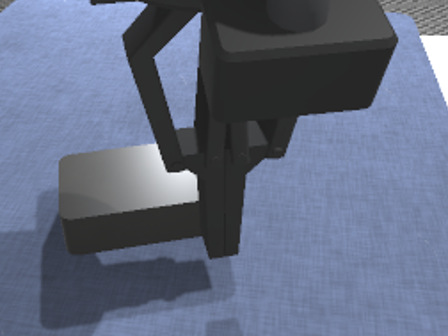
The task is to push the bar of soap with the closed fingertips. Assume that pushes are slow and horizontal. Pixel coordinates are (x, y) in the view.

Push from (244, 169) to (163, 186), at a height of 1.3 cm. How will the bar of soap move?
It slides along with almost no turn.

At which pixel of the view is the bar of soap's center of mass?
(140, 193)

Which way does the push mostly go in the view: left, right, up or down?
left
